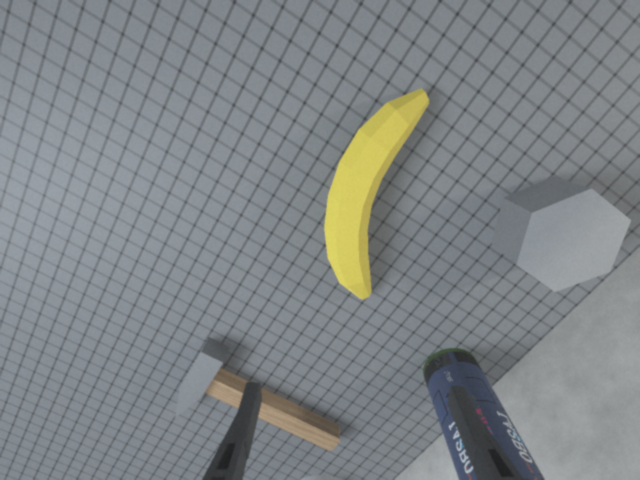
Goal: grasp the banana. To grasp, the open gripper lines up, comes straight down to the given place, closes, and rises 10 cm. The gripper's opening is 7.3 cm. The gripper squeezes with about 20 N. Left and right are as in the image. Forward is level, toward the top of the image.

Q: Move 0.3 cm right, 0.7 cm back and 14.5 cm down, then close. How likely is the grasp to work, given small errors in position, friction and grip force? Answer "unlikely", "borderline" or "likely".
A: borderline

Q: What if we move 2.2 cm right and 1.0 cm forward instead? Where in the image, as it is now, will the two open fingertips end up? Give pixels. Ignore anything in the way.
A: [316, 371] and [510, 374]
